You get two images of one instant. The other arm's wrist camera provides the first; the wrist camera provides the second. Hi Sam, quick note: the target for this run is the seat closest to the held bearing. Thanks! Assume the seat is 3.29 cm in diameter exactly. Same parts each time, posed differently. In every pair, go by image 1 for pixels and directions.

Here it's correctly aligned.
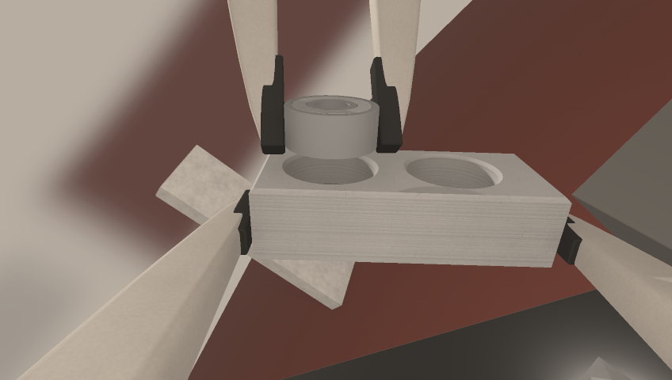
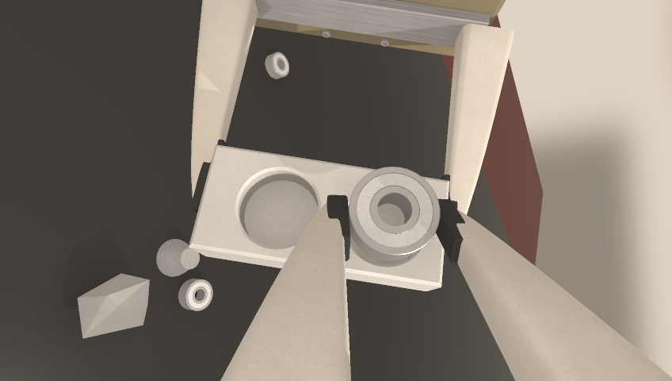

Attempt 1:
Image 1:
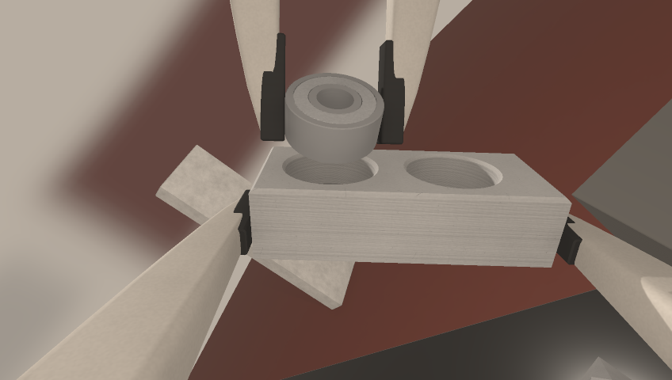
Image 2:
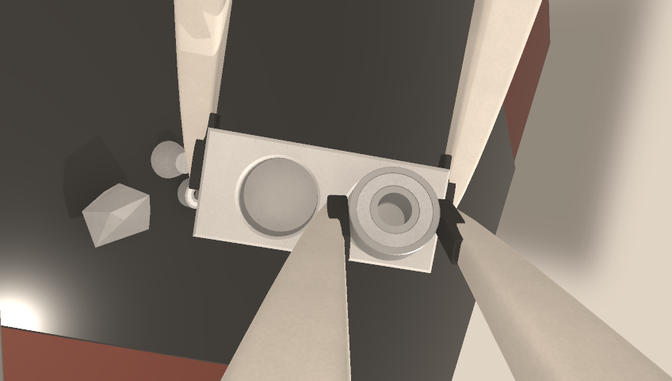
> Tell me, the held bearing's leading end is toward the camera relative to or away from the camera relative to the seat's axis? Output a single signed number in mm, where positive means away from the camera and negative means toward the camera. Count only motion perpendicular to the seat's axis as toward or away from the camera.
0
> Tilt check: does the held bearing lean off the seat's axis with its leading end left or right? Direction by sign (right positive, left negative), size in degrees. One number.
-4
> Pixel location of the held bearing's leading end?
[331, 132]
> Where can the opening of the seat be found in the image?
[330, 165]
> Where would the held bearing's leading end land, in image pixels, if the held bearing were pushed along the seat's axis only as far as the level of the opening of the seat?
[330, 165]
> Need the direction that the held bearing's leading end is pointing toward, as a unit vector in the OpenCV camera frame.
[-0.10, 0.68, 0.73]

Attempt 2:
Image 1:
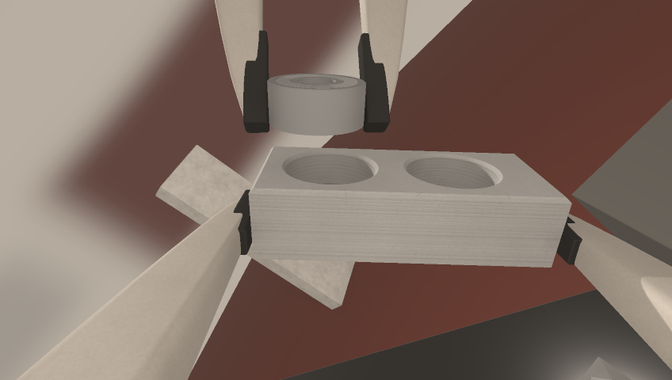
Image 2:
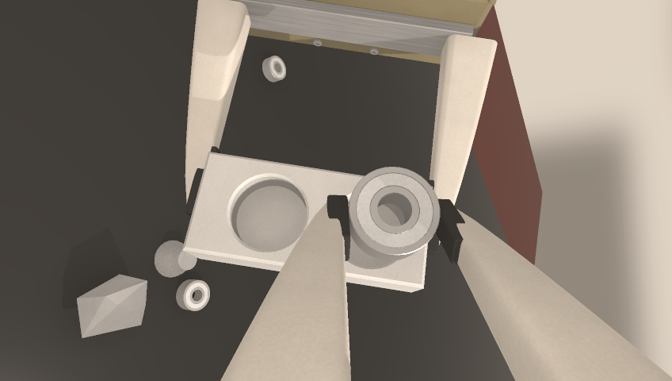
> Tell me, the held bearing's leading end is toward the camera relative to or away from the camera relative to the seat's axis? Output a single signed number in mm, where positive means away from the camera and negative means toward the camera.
-1
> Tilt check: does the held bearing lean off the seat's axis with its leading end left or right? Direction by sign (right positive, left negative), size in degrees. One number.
0
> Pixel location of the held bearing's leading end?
[316, 122]
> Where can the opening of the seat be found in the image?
[330, 165]
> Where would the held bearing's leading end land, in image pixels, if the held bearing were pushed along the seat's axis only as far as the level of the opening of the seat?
[316, 165]
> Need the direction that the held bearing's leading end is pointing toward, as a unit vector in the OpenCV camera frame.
[-0.03, 0.90, 0.44]

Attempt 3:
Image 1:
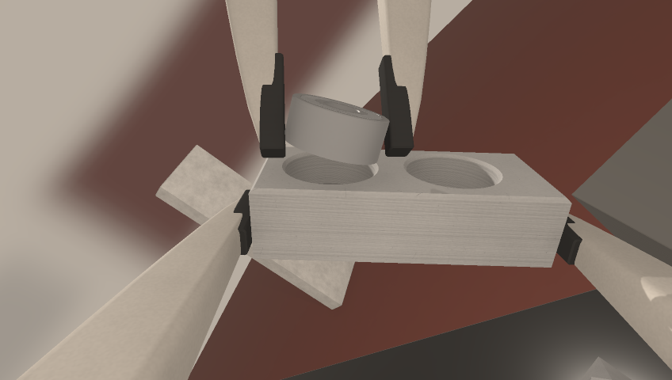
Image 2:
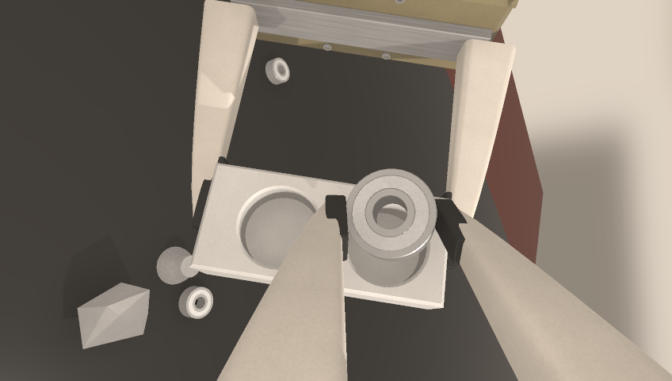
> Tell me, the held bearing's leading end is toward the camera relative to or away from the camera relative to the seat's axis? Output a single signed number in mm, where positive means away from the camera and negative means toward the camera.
-8
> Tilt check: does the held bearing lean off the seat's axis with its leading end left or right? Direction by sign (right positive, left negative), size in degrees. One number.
-13
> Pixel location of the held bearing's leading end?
[331, 147]
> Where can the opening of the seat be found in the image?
[330, 165]
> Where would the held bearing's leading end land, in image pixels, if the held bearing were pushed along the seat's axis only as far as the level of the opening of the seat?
[330, 173]
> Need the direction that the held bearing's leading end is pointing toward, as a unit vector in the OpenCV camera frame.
[-0.25, 0.91, 0.33]

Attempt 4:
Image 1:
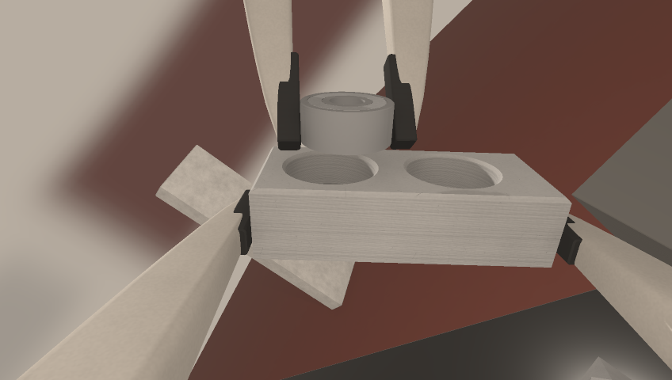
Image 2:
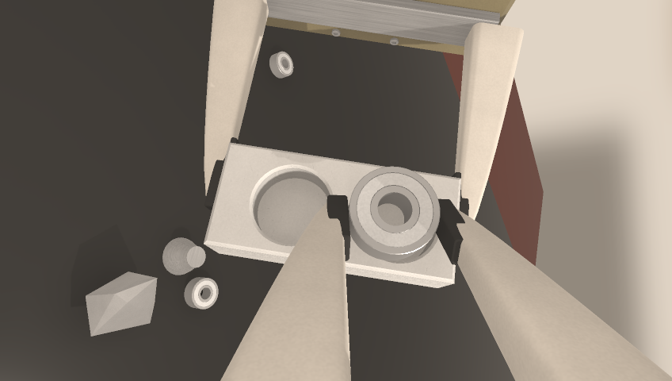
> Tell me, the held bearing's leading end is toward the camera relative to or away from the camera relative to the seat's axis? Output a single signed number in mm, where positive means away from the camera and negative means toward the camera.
2
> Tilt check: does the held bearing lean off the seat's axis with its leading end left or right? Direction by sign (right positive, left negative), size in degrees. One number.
0
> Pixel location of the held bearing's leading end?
[345, 139]
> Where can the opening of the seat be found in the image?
[330, 165]
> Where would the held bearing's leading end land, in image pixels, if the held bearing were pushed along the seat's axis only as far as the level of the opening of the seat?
[344, 163]
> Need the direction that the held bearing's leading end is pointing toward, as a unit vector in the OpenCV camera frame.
[-0.02, 0.89, 0.45]

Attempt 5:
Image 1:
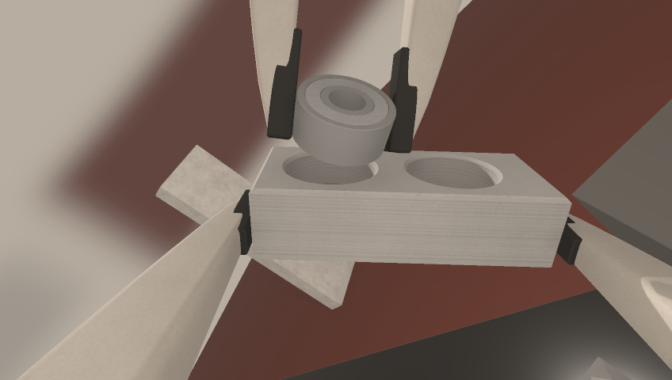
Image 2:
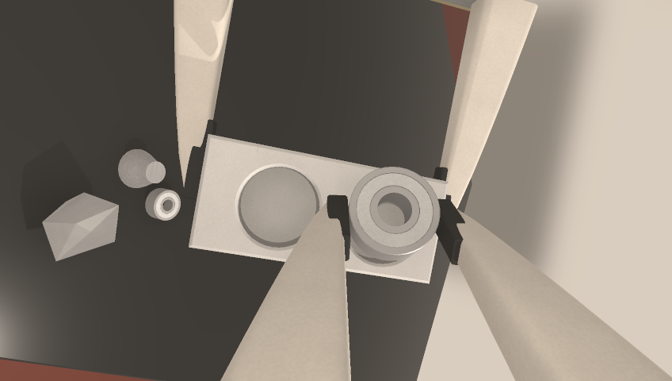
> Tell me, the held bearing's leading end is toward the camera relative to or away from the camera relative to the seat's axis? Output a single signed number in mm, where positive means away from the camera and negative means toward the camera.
-4
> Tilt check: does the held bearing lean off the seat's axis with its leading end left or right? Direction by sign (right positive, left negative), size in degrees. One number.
-10
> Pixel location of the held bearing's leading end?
[338, 135]
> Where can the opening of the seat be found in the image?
[330, 165]
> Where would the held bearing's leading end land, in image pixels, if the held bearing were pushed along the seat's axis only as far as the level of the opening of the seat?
[337, 169]
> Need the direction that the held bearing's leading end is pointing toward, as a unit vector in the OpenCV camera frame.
[-0.20, 0.70, 0.69]
